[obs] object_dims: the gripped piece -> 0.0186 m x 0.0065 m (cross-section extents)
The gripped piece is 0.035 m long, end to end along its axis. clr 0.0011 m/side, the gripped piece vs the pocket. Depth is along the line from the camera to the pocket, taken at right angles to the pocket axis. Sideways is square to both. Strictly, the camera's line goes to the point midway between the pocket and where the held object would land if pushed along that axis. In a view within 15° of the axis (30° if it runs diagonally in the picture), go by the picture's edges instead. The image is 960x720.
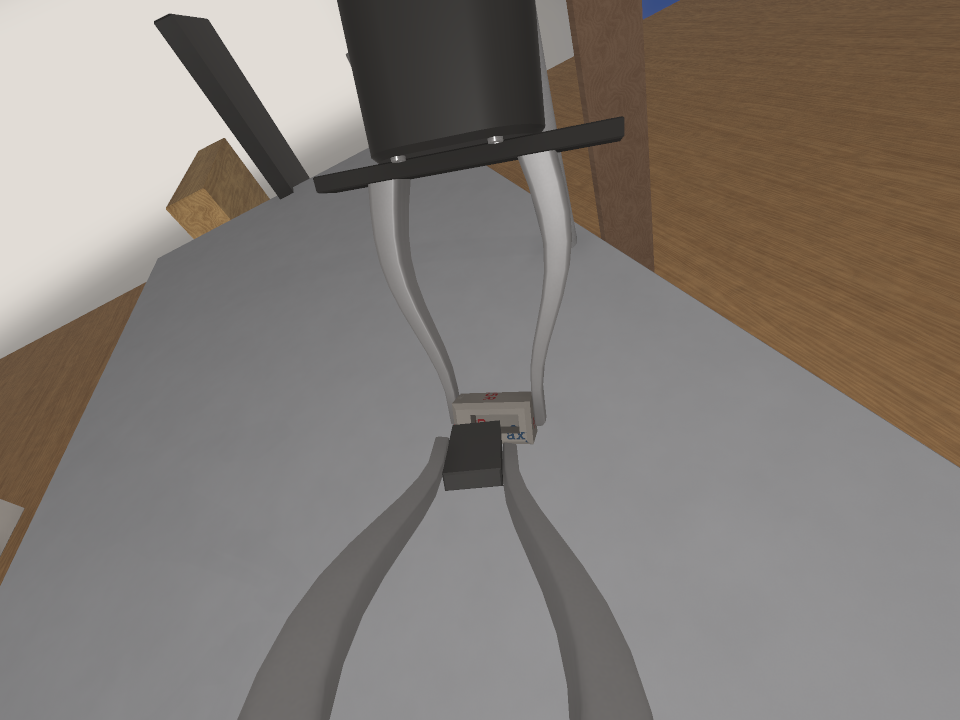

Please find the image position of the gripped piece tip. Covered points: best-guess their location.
[477, 429]

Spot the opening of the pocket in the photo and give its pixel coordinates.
[494, 424]

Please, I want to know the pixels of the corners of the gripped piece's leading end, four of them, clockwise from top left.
[454, 425], [498, 421], [499, 433], [456, 437]

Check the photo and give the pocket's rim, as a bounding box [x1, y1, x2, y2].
[470, 414, 519, 433]

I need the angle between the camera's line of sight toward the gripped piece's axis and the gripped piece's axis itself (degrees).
26.6

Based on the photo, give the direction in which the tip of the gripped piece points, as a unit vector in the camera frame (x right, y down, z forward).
[0.03, -0.29, 0.96]

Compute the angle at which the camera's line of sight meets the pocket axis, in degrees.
25.9

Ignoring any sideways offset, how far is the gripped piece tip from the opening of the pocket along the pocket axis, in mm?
13 mm

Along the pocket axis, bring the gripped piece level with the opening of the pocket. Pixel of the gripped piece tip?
[484, 417]

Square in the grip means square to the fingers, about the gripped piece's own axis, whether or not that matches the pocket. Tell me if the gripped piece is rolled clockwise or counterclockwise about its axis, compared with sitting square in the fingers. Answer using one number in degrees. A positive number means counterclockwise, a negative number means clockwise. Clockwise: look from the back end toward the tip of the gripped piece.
12.0

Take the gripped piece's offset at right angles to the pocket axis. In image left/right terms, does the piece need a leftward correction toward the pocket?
No

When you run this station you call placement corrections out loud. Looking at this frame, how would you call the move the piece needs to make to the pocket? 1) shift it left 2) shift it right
2

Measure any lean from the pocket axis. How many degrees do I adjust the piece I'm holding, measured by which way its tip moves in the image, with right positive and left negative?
12.2°

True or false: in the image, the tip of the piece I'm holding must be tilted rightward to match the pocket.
True
